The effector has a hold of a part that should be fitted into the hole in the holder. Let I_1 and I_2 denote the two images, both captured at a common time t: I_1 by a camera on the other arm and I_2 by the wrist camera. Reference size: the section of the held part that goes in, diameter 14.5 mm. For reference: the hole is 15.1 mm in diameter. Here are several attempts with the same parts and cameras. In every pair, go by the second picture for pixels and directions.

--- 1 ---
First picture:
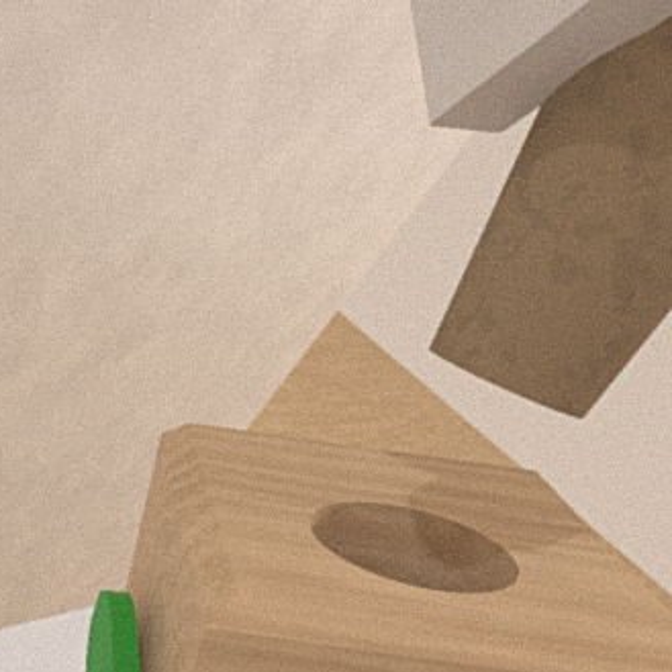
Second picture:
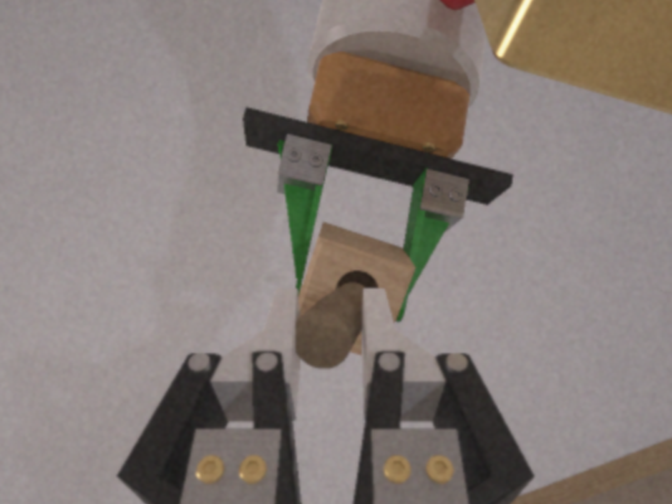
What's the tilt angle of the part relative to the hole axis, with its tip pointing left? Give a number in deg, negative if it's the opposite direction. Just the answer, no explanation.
-14
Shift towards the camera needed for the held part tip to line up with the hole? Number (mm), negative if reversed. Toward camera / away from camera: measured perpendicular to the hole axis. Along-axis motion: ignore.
-1.2
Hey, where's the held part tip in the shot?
(353, 299)
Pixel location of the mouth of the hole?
(357, 291)
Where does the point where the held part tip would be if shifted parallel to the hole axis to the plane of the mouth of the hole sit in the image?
(352, 288)
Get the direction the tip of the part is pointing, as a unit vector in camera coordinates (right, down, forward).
[0.24, -0.23, 0.94]

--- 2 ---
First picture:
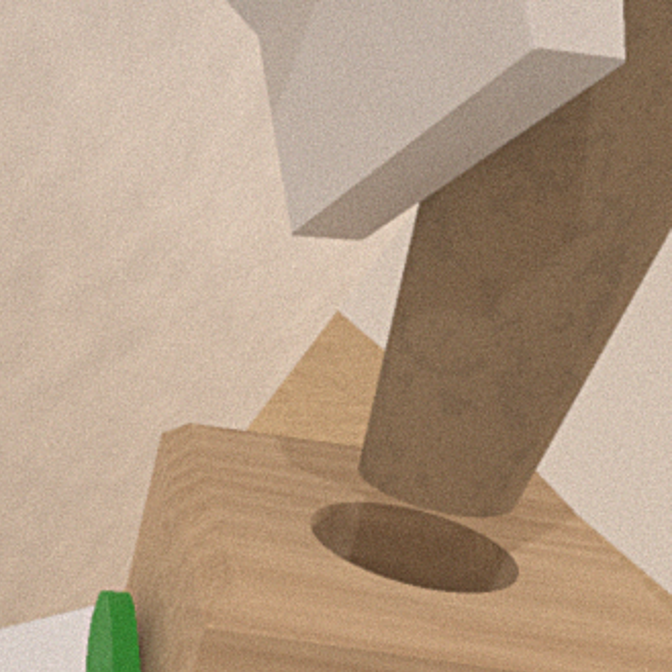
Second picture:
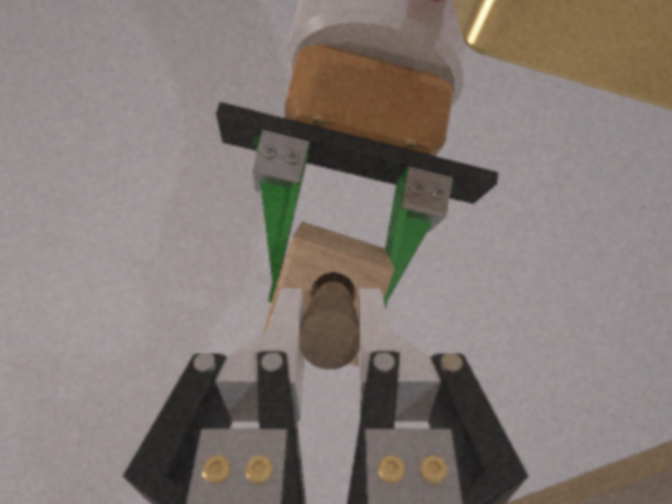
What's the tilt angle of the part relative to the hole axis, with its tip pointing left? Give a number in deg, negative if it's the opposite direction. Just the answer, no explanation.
0
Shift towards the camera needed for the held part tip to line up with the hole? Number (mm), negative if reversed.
0.0
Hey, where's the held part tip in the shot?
(332, 298)
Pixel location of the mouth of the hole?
(333, 294)
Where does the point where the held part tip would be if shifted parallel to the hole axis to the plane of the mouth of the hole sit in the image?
(333, 294)
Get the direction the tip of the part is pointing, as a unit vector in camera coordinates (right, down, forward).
[0.00, -0.24, 0.97]

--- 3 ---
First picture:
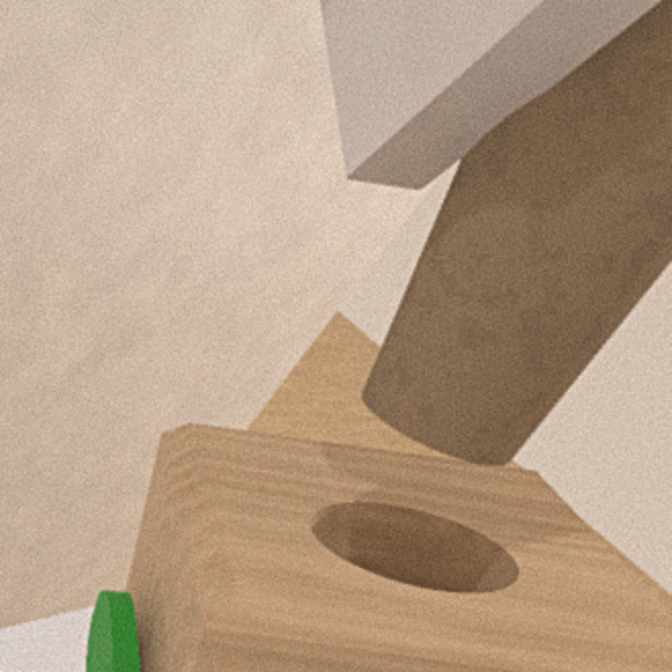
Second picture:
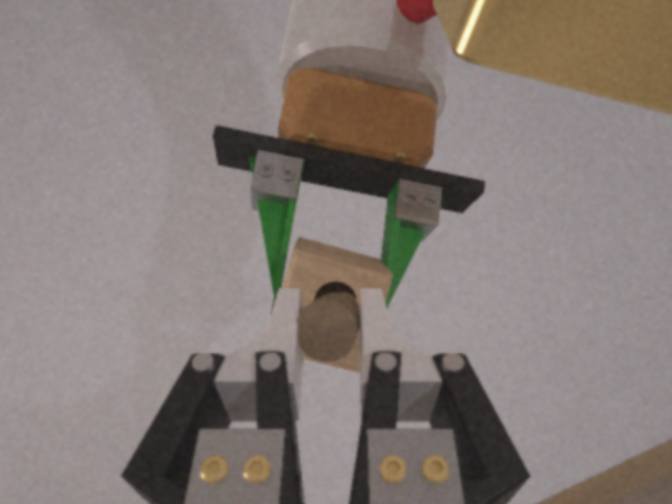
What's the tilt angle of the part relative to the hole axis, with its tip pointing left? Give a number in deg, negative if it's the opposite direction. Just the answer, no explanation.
-8
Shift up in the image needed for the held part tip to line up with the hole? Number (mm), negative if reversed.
-0.2
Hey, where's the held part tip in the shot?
(342, 309)
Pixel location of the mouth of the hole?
(335, 303)
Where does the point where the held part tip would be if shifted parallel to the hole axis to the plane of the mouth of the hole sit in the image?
(341, 302)
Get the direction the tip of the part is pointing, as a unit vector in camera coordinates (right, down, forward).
[0.10, -0.07, 0.99]

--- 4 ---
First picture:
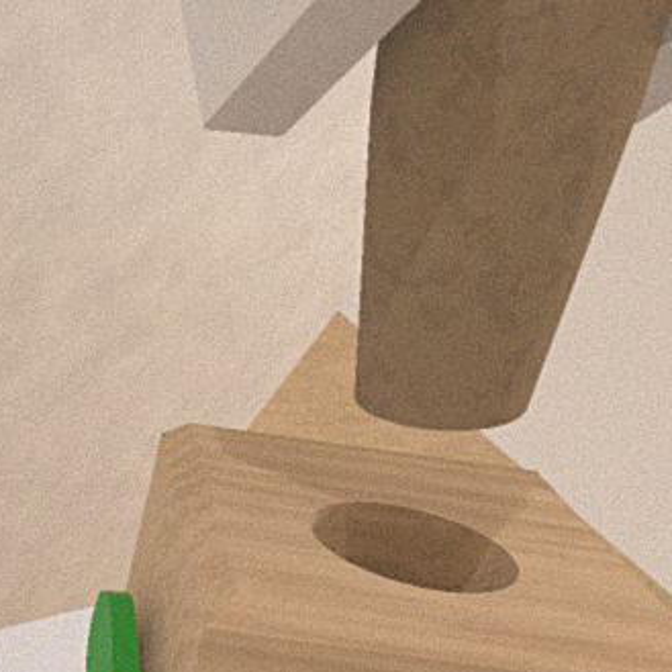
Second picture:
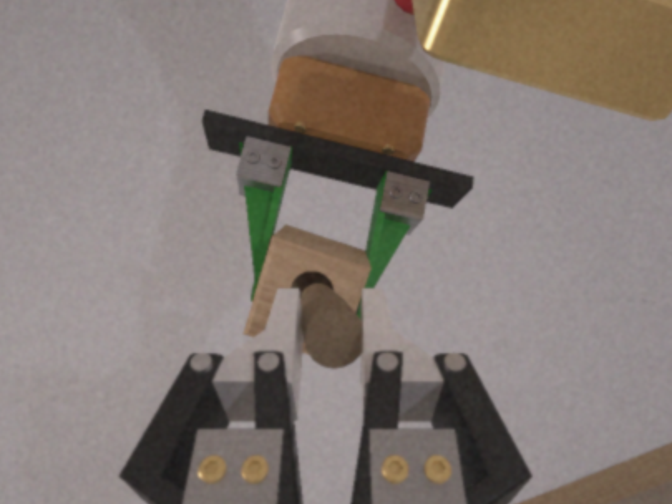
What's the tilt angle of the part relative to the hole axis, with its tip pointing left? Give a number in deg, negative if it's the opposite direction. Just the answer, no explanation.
10
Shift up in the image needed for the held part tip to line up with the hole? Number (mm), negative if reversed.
-0.2
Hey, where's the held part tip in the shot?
(317, 300)
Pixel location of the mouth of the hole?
(312, 292)
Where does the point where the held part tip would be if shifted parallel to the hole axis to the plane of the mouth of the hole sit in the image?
(319, 291)
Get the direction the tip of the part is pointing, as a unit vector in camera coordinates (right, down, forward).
[-0.18, -0.21, 0.96]

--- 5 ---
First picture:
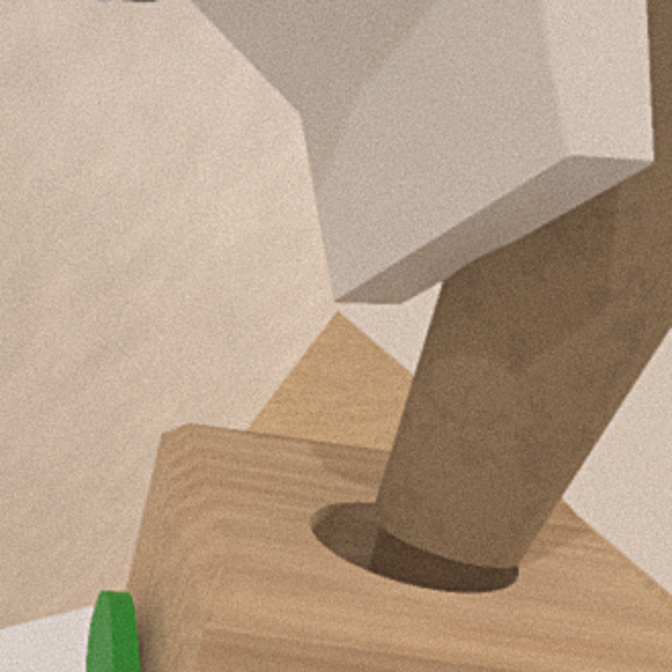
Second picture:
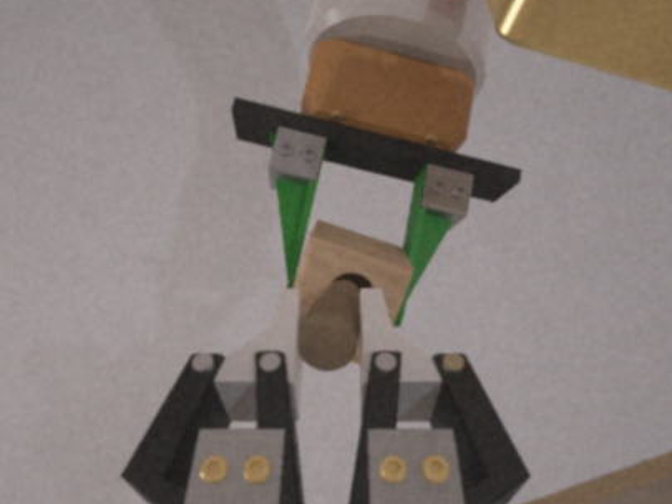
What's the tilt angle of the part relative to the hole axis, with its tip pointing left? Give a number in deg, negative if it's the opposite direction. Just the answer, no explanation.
-5
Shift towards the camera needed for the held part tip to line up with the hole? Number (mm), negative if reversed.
0.2
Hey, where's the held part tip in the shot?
(342, 296)
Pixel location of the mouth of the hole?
(351, 295)
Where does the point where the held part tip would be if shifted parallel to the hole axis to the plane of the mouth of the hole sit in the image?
(343, 295)
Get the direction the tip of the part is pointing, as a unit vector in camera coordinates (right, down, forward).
[0.11, -0.27, 0.96]

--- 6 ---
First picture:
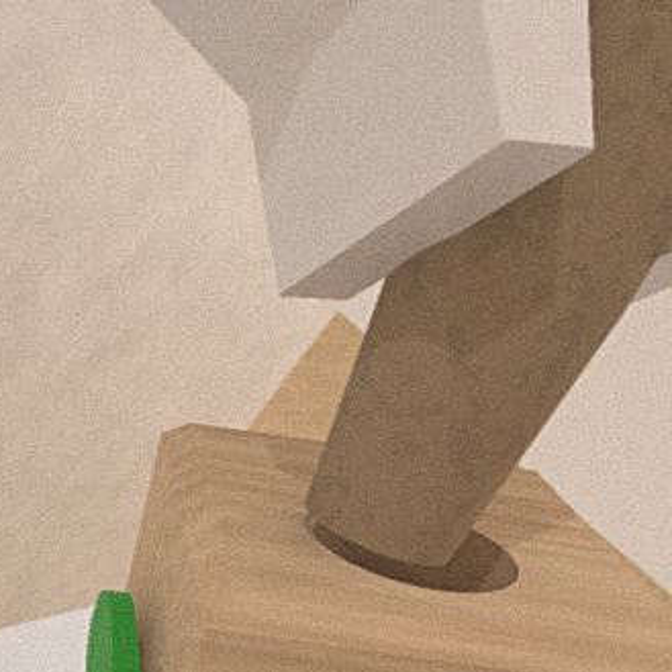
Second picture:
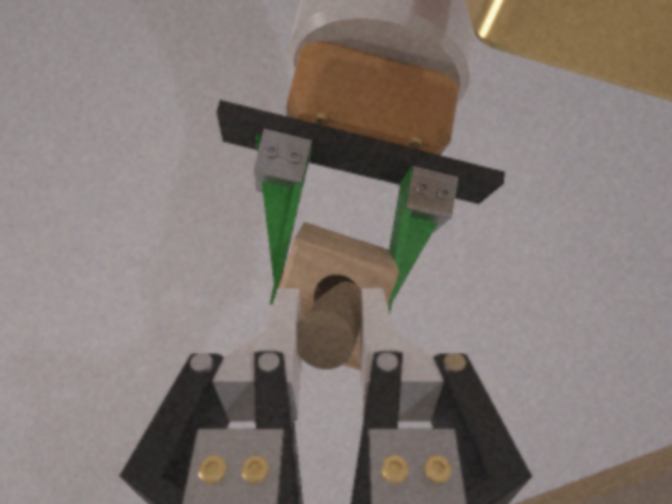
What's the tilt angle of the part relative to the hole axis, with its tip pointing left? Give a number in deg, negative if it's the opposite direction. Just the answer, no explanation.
-10
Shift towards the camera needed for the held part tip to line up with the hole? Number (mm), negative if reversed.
0.2
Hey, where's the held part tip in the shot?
(347, 298)
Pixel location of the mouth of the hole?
(336, 296)
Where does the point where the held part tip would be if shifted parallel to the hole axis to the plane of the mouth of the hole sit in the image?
(347, 297)
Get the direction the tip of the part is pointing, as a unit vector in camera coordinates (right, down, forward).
[0.17, -0.24, 0.96]
